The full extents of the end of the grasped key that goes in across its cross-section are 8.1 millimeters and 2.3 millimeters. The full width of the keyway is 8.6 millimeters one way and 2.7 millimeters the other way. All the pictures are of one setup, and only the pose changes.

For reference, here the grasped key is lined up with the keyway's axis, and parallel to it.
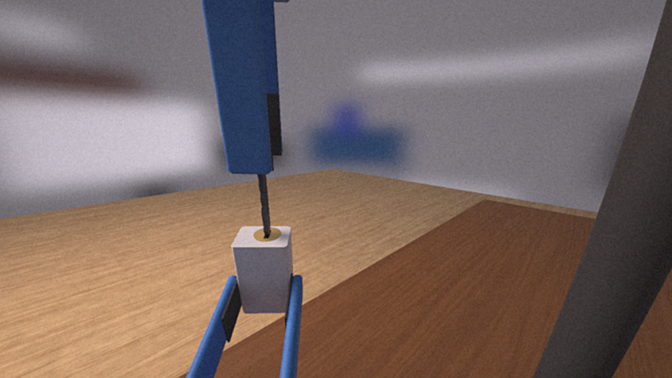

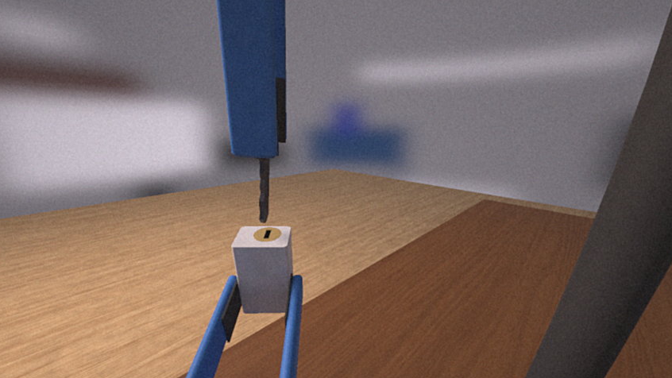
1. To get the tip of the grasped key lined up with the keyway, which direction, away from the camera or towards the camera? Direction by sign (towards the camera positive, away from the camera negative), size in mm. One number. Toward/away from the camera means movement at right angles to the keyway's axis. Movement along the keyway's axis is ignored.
0
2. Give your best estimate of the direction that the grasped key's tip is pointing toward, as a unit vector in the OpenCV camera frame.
[-0.13, 0.89, 0.43]

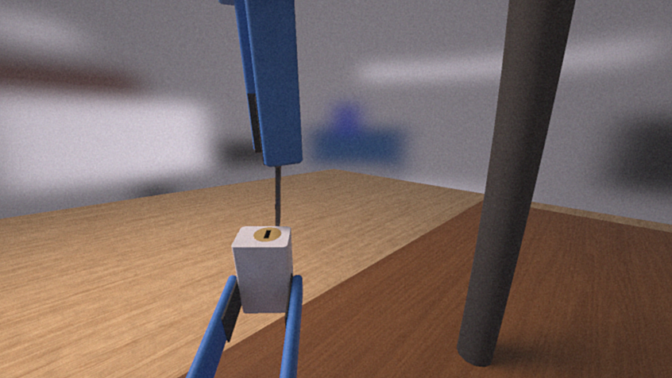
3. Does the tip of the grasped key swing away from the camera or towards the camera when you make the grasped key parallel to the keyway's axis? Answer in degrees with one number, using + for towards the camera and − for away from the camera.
-3
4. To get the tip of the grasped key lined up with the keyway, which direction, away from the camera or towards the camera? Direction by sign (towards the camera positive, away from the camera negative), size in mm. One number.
8
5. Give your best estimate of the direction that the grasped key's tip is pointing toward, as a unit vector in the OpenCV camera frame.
[-0.09, 0.92, 0.37]

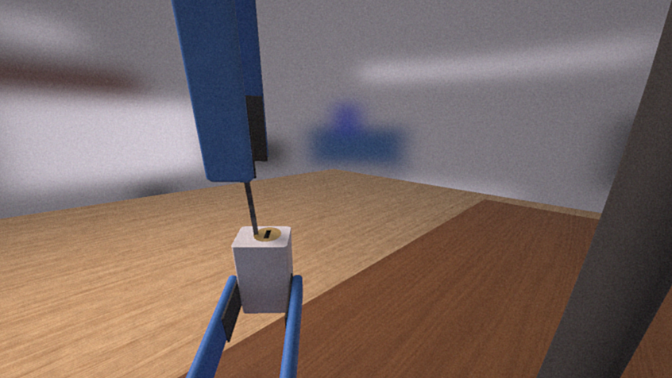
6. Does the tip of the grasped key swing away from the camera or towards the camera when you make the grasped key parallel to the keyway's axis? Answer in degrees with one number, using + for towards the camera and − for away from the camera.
10
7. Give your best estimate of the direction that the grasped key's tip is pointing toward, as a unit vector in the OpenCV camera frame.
[-0.04, 0.81, 0.59]

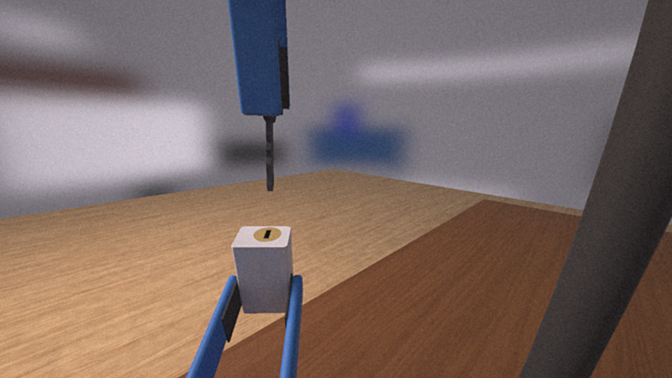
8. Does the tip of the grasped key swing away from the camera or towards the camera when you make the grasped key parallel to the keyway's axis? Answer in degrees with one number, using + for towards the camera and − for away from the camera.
-19
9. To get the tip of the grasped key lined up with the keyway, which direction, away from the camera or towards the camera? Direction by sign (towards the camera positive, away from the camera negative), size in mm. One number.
3
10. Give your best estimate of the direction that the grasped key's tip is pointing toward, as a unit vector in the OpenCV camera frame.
[-0.02, 0.99, 0.12]

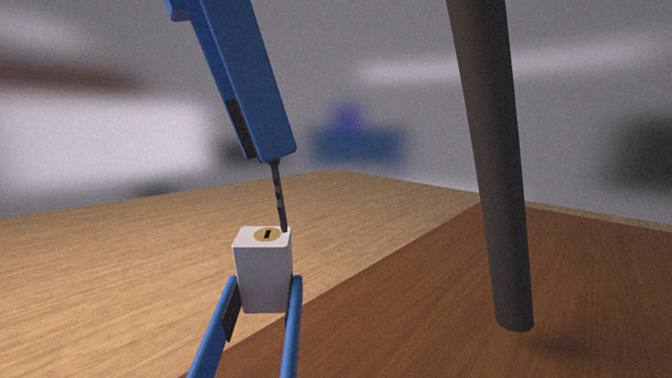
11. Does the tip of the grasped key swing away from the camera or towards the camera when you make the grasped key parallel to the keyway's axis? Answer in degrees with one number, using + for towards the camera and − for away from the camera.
-21
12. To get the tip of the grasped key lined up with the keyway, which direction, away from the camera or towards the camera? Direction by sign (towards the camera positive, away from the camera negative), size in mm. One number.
-7
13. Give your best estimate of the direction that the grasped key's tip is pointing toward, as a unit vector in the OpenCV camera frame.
[0.14, 0.98, 0.12]

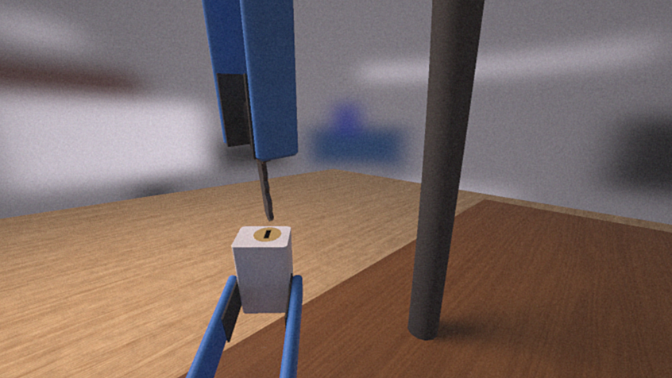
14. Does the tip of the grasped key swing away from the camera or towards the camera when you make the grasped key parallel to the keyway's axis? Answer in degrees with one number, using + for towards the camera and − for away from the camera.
8
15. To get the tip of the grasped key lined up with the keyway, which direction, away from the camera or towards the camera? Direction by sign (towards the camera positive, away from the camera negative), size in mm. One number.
0
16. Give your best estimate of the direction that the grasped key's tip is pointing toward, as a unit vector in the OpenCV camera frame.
[-0.02, 0.82, 0.57]

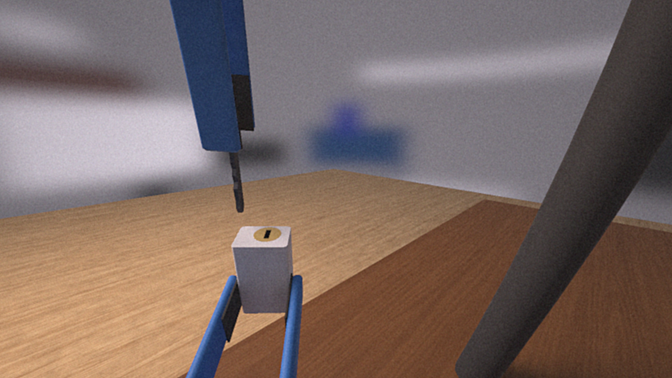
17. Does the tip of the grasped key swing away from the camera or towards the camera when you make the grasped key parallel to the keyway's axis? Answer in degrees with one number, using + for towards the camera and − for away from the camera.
-15
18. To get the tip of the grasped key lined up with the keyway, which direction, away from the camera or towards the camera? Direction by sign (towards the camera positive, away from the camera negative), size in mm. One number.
14
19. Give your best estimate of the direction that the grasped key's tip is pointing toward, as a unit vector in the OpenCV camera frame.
[0.05, 0.98, 0.20]
